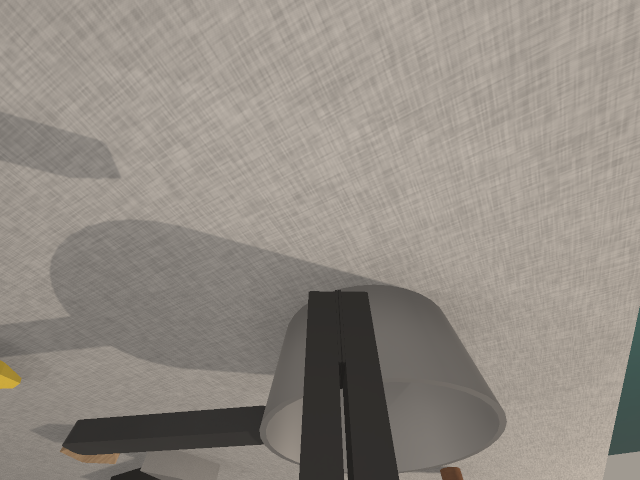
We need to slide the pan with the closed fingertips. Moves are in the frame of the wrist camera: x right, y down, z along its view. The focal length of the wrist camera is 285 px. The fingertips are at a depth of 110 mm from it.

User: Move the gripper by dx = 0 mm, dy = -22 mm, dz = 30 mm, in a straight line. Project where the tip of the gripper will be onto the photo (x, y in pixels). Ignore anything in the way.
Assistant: (333, 244)

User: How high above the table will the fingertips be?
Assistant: 16 mm

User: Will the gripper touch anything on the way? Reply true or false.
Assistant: false

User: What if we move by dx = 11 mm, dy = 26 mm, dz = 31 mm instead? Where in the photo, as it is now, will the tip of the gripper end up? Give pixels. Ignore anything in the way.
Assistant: (355, 342)

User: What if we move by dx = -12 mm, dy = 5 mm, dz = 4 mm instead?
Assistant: (306, 314)
